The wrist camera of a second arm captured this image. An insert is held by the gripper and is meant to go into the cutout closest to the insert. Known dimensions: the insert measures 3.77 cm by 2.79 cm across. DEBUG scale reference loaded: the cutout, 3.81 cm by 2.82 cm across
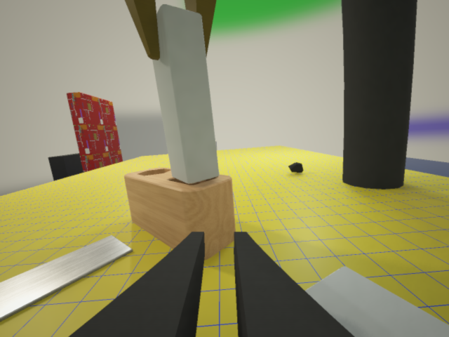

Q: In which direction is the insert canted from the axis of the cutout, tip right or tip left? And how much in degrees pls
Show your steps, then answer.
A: Tip at (194, 176)
50 mm back along its center line: (186, 115)
If it were straight, that would be at (188, 115)
The difference has a component of 2.1 px left
At about 1.29 px/mm, that's 2.1 / 1.29 = 1.6 mm
Its top leans asin(1.6 / 50) = 2° that way, so its tip points right
Answer: 2° right

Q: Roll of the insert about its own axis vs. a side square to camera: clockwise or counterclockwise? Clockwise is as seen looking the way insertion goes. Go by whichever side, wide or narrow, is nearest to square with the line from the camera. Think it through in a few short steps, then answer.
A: Across its tip, its midline runs from (180, 180) to (208, 173)
Square to the camera, that would run from (178, 178) to (210, 174)
So it's rolled about 24° counterclockwise
Answer: Counterclockwise

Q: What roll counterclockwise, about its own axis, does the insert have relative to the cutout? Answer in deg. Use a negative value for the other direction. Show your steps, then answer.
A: Across its tip, its midline runs from (180, 180) to (208, 173)
Matched to the cutout, that would run from (181, 180) to (206, 172)
So it's rolled about 12° clockwise
Answer: -12
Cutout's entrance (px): (192, 178)
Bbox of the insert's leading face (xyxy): [172, 170, 219, 184]
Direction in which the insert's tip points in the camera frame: [0.10, 0.97, 0.21]
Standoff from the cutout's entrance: 2.3 mm
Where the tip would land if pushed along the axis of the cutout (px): (195, 179)
